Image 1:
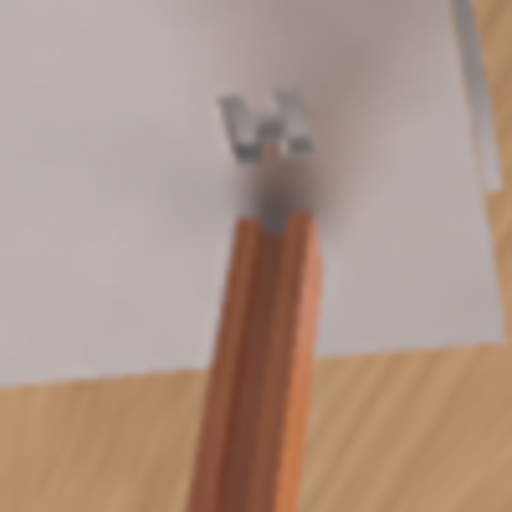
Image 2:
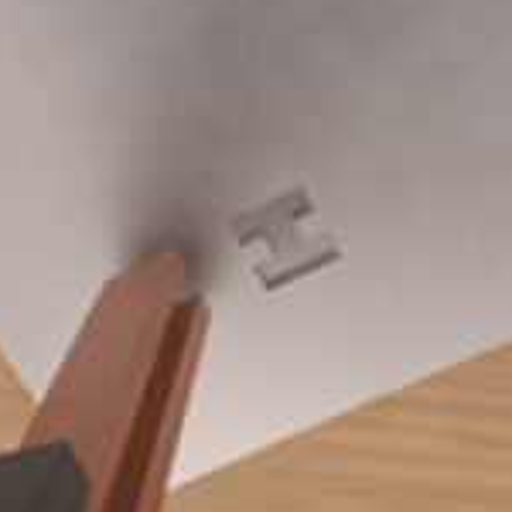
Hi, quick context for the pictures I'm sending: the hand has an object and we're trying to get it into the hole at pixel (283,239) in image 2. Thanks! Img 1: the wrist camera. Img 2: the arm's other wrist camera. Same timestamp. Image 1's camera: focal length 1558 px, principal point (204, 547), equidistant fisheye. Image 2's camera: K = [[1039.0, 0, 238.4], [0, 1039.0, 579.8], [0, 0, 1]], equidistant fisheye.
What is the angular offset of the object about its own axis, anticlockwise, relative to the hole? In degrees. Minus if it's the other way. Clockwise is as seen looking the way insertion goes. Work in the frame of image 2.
-2
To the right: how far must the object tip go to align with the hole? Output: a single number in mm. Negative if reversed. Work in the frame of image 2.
12
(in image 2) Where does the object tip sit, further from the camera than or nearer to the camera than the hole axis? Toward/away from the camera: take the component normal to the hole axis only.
Further
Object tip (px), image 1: (281, 240)
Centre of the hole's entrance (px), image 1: (264, 126)
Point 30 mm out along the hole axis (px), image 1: (234, 316)
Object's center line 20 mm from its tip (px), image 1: (263, 365)
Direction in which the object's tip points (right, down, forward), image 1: [0.13, -0.79, 0.60]
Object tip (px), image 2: (159, 294)
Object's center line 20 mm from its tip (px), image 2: (129, 372)
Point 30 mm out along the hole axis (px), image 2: (272, 352)
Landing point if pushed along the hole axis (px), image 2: (162, 288)
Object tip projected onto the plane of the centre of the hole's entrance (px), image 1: (282, 229)
